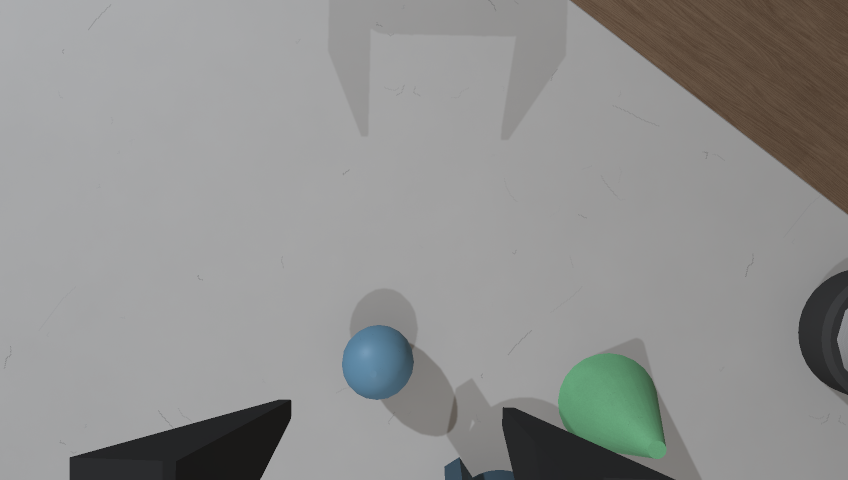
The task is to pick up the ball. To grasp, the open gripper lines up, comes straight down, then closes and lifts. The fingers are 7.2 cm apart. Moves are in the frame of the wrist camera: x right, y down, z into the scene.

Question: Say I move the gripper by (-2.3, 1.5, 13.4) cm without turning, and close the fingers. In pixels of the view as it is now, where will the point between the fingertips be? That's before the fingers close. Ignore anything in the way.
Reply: (376, 350)

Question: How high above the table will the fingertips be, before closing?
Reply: 1.8 cm

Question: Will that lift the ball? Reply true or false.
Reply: true
